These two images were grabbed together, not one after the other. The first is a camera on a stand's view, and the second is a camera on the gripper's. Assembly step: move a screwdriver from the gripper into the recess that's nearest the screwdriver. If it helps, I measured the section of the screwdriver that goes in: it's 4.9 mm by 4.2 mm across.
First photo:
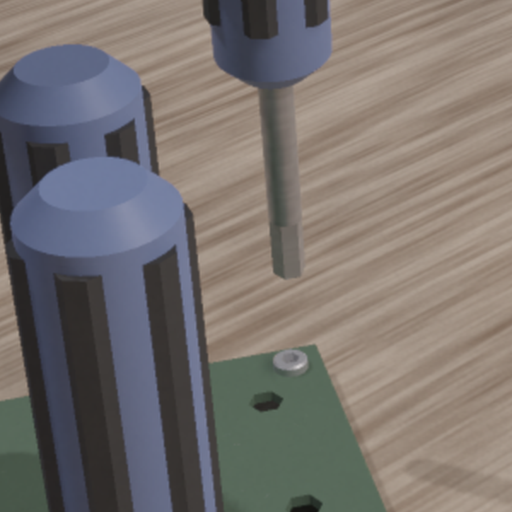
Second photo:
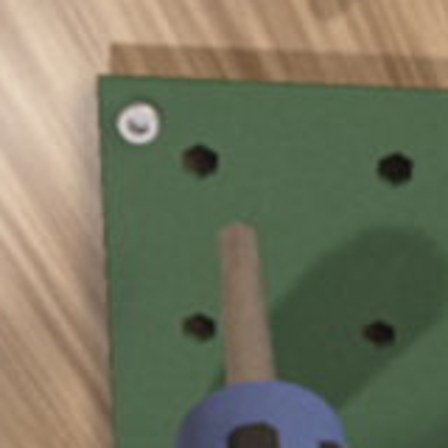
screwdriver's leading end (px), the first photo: [289, 271]
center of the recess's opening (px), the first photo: [266, 401]
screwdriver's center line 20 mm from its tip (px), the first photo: [280, 159]
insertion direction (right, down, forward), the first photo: [0.06, 0.86, 0.50]
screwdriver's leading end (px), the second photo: [236, 238]
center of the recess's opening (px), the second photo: [199, 162]
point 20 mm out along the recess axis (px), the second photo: [189, 236]
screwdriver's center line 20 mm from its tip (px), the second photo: [246, 338]
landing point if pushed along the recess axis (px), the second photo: [244, 136]
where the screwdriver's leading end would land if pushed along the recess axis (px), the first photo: [300, 419]
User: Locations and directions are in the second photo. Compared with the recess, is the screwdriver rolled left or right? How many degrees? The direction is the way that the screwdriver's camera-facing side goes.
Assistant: 2° left
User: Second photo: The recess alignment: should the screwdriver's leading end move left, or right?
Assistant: left
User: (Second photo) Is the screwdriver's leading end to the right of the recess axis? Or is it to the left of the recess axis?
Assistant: right
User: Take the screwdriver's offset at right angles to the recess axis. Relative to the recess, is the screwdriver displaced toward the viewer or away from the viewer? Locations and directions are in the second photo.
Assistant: Toward the viewer
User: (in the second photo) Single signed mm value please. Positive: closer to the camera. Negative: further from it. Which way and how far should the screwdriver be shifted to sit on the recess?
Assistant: -5
